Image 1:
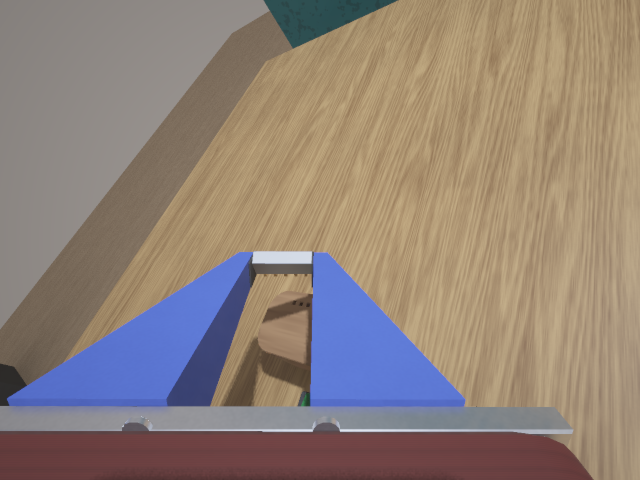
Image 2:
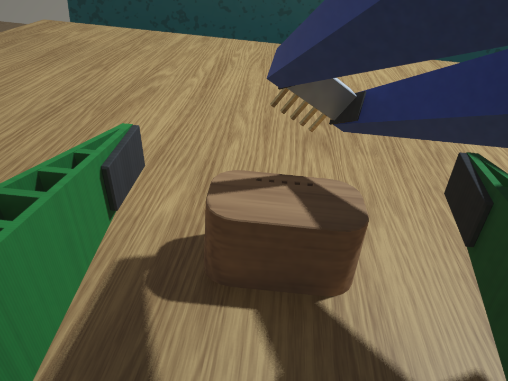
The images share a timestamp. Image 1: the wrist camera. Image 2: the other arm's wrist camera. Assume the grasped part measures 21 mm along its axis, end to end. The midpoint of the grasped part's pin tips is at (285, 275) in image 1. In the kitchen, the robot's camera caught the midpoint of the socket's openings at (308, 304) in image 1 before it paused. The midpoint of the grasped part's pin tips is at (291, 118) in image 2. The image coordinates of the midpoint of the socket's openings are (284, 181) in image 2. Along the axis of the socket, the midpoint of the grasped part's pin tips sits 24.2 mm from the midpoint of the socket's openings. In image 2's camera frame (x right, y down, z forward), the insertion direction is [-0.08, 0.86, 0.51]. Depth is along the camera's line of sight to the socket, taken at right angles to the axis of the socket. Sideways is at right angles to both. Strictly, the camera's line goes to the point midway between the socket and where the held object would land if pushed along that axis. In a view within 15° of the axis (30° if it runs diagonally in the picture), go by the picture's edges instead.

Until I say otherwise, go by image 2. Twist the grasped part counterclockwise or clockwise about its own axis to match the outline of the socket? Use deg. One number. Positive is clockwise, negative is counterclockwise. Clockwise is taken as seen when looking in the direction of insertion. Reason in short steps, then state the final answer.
Across its leading end, its midline runs from (270, 104) to (311, 131)
Matched to the socket, that would run from (269, 100) to (313, 135)
So it's rolled about 20° counterclockwise
So: +20
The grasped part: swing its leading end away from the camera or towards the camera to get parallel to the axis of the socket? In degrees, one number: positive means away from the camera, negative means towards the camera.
+5
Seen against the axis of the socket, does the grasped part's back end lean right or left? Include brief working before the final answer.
Leading end at (291, 118)
10 mm back along its center line: (309, 98)
If it were straight, that would be at (295, 92)
The difference has a component of 14.9 px right
At about 2.74 px/mm, that's 14.9 / 2.74 = 5.4 mm
Its back end leans asin(5.4 / 10) = 33° that way, so its leading end points left
So: right
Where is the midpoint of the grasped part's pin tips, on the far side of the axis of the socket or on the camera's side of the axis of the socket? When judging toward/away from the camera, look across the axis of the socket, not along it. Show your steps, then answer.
Image 2: leading end at (291, 118), socket at (284, 181)
Image 1: leading end at (285, 275), socket at (308, 304)
Let g be the gap along the axis, d the offset away from image 2's camera, and s the offset to the right in image 2
s ≈ -0.6 mm
In image 2 it looks 24.0 mm out along the axis: 0.88 g + 0.48 d = 24.0
In image 1 it looks -5.4 mm across the axis (down is positive): -0.96 d - 0.28 s = -5.4
Solving: g = 24.1 mm, d = 5.8 mm
So: far side
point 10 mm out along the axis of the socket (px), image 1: (297, 297)
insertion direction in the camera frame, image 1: [0.51, 0.53, 0.67]
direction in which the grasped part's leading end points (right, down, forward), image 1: [-0.02, 0.47, 0.88]
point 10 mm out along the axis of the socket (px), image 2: (287, 159)
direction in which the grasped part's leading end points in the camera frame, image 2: [-0.62, 0.68, 0.40]
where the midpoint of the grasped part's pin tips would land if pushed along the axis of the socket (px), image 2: (284, 174)
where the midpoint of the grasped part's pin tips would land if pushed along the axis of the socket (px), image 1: (311, 295)
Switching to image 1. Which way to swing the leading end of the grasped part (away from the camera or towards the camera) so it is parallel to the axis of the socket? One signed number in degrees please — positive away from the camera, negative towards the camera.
-31
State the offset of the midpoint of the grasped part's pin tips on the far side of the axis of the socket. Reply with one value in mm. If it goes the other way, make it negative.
+2.3
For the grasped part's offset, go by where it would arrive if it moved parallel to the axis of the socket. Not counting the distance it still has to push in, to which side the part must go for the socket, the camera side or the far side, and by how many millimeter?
To the camera side, 2.3 mm.
